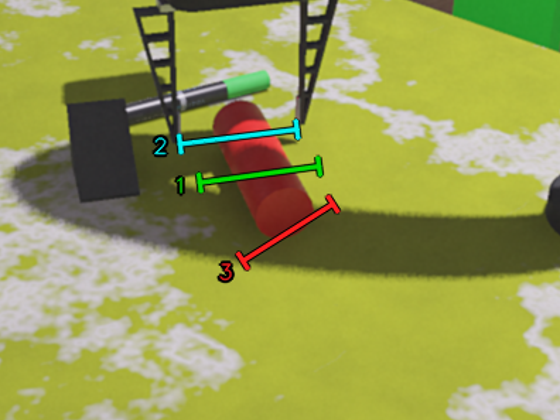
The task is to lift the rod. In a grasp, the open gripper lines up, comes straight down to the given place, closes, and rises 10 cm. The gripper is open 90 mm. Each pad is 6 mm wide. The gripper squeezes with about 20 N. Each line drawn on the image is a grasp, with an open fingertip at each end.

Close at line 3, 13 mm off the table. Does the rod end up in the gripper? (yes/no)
no
